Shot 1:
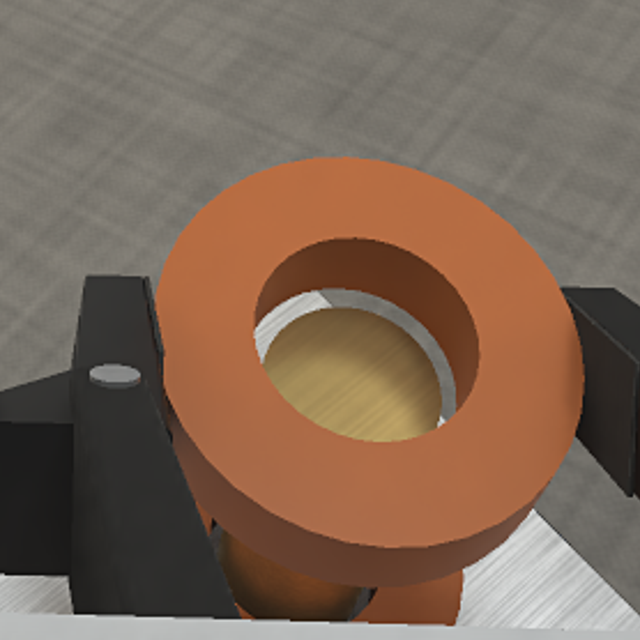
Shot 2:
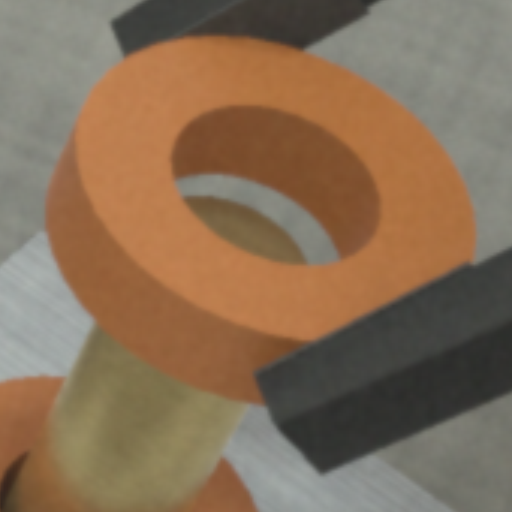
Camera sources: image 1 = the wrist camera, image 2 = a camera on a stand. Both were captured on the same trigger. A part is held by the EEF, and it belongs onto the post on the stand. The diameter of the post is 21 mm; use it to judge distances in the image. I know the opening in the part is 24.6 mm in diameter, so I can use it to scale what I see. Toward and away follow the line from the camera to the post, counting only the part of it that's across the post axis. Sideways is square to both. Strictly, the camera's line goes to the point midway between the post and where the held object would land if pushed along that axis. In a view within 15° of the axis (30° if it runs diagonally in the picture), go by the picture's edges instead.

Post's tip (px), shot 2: [224, 262]
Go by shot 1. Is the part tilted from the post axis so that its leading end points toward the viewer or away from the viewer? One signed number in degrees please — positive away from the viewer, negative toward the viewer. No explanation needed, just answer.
0
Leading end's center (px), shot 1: [348, 383]
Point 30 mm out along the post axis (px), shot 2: [317, 85]
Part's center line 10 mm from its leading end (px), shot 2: [269, 195]
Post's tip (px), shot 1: [350, 387]
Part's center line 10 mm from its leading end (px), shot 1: [363, 343]
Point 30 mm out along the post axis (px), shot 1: [396, 257]
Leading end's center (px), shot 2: [239, 253]
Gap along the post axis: 2.6 mm
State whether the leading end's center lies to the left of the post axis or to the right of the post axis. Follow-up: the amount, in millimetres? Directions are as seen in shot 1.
0.4 mm left
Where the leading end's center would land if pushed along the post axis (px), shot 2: [232, 267]
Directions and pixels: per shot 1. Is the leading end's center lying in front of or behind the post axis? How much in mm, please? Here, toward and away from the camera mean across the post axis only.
1.0 mm in front
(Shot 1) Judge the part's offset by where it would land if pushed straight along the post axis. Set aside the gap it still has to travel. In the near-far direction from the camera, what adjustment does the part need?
Move it farther from the camera.
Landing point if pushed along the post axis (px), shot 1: [345, 393]
